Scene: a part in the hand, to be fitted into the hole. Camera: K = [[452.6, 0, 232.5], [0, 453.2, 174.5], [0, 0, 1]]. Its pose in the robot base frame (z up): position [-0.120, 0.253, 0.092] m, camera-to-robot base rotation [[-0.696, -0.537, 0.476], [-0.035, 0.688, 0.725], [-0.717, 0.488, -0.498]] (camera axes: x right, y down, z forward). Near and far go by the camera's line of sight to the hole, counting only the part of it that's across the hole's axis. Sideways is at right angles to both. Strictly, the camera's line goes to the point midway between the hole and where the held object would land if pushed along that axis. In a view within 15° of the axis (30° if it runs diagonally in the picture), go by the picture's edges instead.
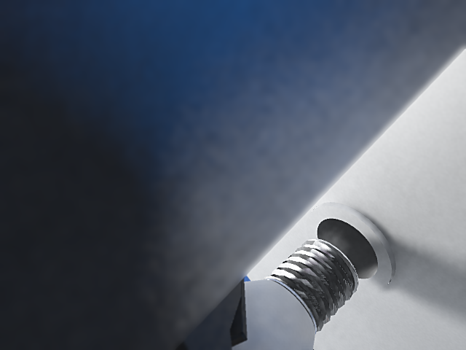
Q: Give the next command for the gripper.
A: It's lined up and straight, so slide it straight in.
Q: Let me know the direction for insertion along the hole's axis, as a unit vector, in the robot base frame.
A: [0.00, 0.00, -1.00]
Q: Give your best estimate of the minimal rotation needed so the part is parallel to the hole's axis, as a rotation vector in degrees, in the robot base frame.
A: [1, 0, 0]
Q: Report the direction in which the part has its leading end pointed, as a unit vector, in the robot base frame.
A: [0.00, -0.01, -1.00]
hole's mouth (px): (345, 249)
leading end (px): (331, 265)
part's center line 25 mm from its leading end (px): (260, 334)
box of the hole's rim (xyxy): [317, 218, 377, 278]
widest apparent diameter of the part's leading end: 66 px
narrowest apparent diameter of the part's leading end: 33 px
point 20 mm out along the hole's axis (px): (294, 298)
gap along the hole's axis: 7 mm
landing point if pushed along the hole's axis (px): (347, 250)
